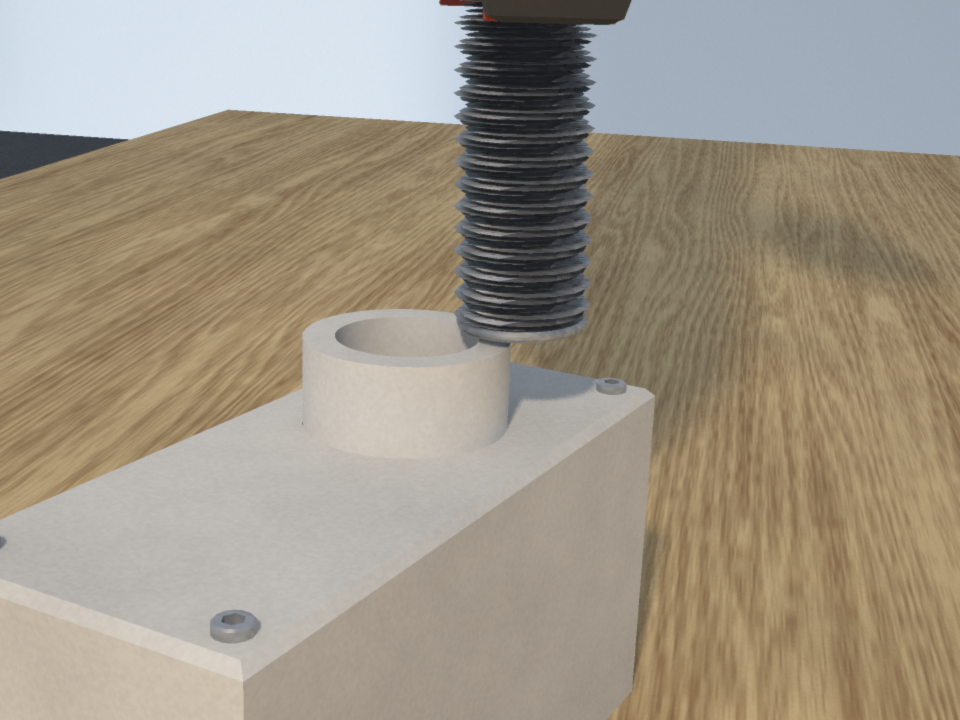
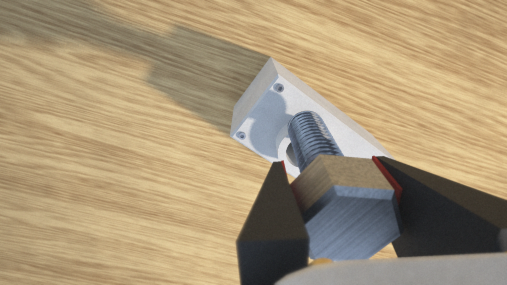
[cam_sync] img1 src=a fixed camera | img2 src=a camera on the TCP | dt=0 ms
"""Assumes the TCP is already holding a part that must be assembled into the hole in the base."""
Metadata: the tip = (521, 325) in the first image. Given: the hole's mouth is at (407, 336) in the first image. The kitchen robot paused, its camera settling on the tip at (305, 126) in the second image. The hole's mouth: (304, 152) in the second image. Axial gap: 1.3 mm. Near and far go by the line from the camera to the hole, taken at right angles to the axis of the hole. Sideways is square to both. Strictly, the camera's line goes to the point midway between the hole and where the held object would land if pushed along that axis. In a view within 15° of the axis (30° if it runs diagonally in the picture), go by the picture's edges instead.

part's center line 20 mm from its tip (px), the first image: (523, 191)
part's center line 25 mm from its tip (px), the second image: (315, 149)
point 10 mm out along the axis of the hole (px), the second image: (307, 161)
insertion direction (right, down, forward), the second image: [-0.01, -0.44, 0.90]
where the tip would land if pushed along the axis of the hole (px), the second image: (304, 125)
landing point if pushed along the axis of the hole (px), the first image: (521, 334)
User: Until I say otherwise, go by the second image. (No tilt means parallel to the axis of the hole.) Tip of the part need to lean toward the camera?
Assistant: No
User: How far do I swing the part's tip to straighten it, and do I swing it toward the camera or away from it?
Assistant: 2°, away from the camera
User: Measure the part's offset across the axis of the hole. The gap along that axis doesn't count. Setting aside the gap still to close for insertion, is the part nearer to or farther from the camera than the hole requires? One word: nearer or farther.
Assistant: nearer
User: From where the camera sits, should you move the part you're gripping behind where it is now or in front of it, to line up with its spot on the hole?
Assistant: Behind
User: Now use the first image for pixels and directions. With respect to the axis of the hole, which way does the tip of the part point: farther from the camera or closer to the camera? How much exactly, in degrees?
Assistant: 1 deg farther
